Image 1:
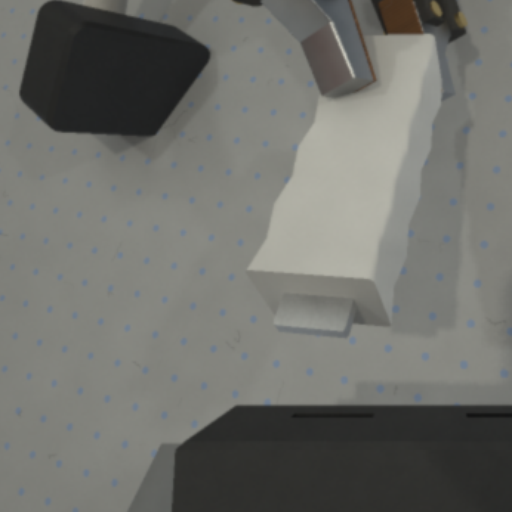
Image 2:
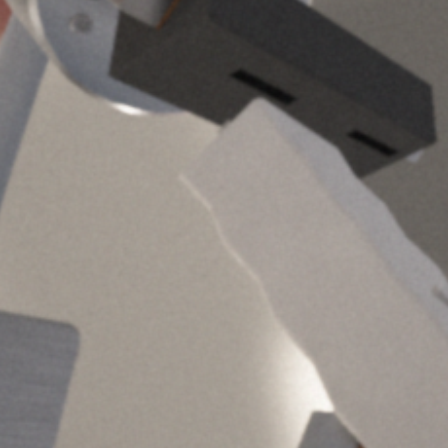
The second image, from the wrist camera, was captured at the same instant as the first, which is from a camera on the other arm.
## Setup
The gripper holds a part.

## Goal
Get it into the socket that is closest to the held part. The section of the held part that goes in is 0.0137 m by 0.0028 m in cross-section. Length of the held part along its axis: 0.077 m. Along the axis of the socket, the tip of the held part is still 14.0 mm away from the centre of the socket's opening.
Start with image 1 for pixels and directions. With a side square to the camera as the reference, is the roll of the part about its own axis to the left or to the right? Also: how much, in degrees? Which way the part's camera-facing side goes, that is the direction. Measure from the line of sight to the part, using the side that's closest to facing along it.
left, 24.3 degrees

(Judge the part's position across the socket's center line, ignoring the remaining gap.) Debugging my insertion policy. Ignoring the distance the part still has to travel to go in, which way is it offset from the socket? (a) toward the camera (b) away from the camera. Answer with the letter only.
b

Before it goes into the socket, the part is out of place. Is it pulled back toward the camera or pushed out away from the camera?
Pushed out

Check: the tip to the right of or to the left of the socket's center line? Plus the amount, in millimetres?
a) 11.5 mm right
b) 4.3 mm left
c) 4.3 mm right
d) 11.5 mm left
b

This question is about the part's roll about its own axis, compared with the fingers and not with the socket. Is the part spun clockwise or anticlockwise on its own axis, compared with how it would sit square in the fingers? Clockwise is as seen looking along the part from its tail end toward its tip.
anticlockwise

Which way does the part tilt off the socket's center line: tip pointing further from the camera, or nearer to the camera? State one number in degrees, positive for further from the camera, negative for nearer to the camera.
-29.3

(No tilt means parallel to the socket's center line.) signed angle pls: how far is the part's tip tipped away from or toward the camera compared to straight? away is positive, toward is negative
-29.3°

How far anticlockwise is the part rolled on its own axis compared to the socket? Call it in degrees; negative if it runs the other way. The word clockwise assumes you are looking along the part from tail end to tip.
-11.2

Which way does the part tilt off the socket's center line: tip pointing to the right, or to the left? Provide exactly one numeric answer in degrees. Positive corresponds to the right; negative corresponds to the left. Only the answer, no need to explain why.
-14.5
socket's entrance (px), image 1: [332, 415]
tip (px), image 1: [310, 331]
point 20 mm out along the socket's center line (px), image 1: [335, 297]
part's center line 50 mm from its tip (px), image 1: [373, 133]
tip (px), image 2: [247, 139]
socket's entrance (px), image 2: [264, 87]
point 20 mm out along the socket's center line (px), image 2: [260, 182]
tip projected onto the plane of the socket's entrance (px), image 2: [251, 73]
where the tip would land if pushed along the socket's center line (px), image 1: [307, 413]

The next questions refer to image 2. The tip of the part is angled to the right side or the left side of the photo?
It is angled to the left side.

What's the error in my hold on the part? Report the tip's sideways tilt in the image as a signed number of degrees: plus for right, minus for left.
-27.3°
